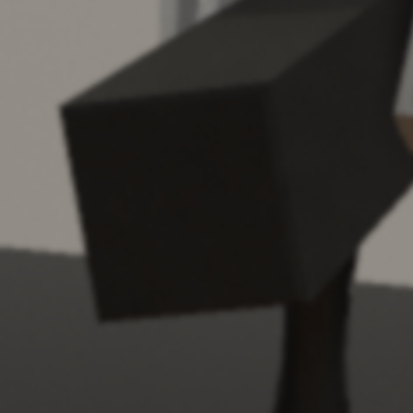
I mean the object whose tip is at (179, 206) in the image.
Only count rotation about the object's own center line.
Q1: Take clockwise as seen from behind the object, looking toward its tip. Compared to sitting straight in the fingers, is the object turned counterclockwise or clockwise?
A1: clockwise
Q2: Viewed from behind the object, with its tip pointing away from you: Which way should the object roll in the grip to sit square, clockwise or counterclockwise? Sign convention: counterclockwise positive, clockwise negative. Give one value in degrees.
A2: +11
